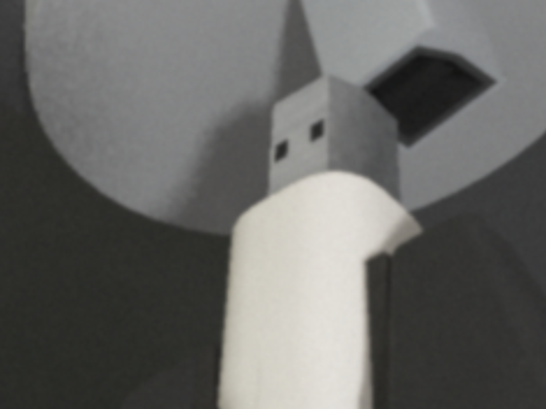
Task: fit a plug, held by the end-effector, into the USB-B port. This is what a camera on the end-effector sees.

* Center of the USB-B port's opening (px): (419, 92)
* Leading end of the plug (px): (329, 114)
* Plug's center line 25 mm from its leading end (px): (326, 396)
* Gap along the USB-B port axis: 2.5 mm
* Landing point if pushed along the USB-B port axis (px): (322, 90)
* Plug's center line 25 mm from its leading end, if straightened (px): (412, 407)
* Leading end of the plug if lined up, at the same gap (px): (427, 116)
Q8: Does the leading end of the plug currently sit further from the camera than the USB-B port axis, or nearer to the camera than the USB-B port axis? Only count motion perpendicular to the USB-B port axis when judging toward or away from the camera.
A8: Nearer
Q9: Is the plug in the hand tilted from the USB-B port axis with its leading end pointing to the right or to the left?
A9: Right
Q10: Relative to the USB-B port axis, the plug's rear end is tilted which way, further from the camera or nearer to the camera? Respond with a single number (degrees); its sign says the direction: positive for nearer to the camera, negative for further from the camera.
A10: 8
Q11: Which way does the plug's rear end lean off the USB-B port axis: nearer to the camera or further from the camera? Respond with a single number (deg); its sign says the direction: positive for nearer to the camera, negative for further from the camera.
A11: 8
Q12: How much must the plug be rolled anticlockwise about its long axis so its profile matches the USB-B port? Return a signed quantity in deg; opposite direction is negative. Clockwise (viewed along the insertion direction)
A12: 3
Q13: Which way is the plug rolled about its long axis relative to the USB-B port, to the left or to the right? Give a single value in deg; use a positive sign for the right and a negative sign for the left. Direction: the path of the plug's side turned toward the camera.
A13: 3
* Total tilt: 14 deg
